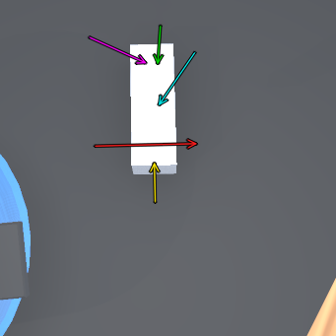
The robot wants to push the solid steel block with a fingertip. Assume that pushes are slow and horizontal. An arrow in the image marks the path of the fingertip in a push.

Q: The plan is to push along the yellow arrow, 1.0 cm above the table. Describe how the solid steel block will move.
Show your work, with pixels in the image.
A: The push goes from [155, 202] to [154, 163].
In the image, it goes mostly up.
The center of mass is at [153, 109].
The push's line passes through the center of mass.
Pushing up, through the center of mass, slides it with almost no turn.
Answer: It slides along with almost no turn.
